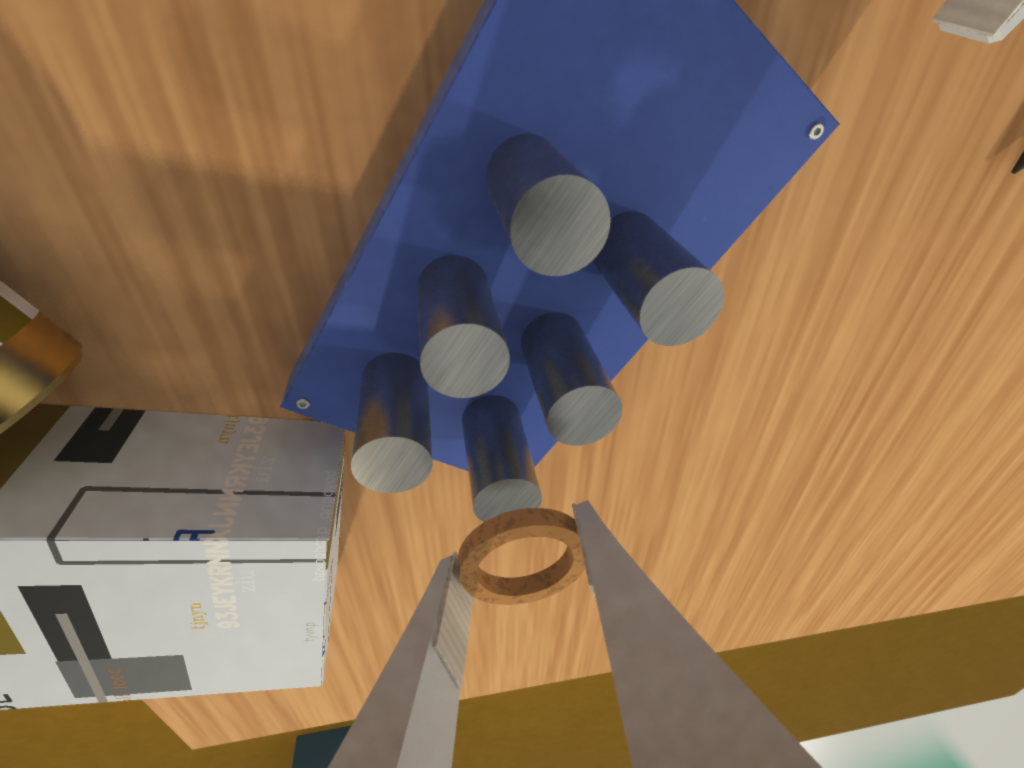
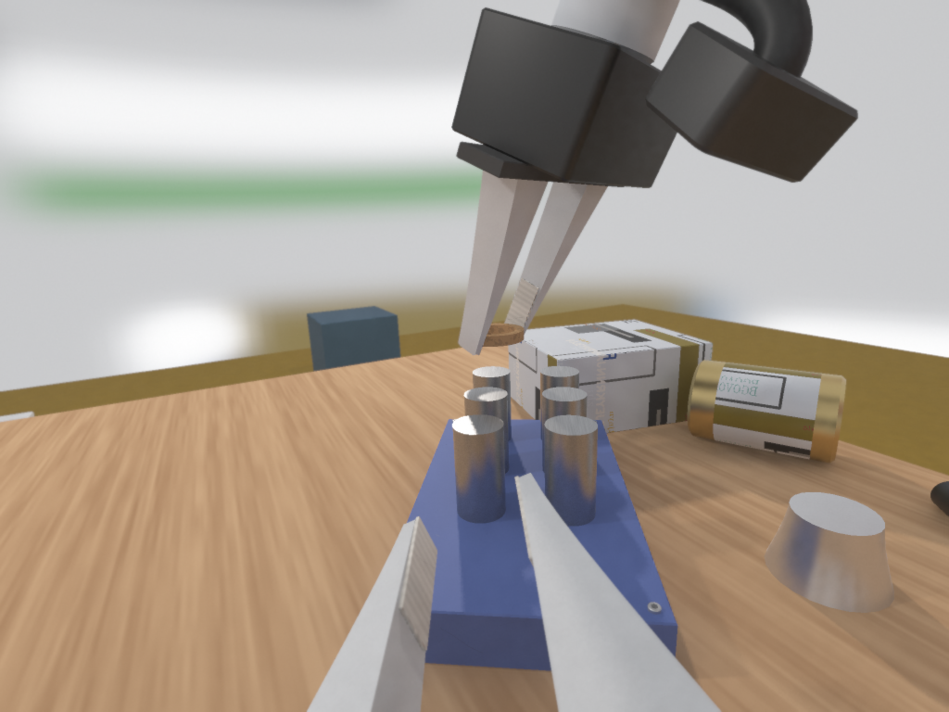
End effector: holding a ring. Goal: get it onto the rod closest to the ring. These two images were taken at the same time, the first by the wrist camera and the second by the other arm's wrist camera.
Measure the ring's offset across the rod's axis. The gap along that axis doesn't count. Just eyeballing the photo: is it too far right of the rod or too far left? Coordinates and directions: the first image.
It's too far right.
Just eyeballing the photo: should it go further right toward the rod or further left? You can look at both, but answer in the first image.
It should go further left.
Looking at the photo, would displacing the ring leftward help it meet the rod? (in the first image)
Yes
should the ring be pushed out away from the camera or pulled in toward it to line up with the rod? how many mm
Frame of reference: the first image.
pushed out away from the camera, 3.8 mm
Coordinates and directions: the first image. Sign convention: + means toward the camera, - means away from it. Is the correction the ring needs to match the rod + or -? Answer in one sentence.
The correction is -.
